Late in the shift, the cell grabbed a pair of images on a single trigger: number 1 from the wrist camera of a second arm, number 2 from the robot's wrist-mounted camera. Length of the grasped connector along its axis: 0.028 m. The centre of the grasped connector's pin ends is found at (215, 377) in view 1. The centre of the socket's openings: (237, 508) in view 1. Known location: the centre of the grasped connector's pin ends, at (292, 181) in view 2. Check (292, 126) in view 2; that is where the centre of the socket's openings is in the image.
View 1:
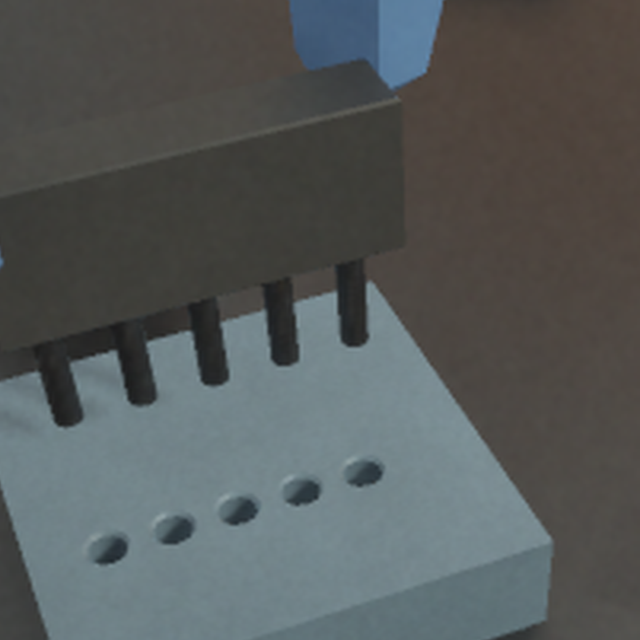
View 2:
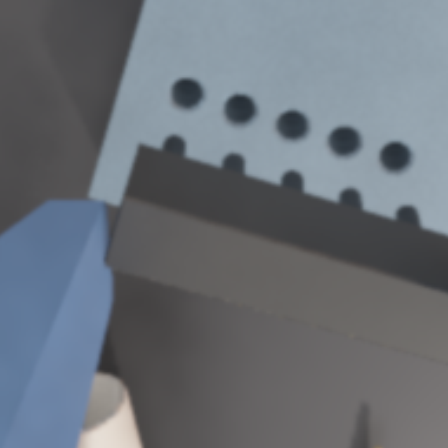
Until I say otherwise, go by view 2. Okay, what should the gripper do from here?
It's lined up and straight, so guide it straight in.
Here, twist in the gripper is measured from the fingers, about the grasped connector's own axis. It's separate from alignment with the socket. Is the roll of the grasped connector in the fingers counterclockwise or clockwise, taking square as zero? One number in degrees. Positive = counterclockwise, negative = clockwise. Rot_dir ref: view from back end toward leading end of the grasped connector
-18
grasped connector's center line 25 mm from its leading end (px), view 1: (176, 153)
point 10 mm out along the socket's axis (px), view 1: (225, 442)
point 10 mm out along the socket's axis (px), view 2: (291, 152)
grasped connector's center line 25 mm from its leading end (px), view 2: (292, 272)
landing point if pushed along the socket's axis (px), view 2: (292, 126)
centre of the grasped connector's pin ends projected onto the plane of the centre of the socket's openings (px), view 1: (237, 508)
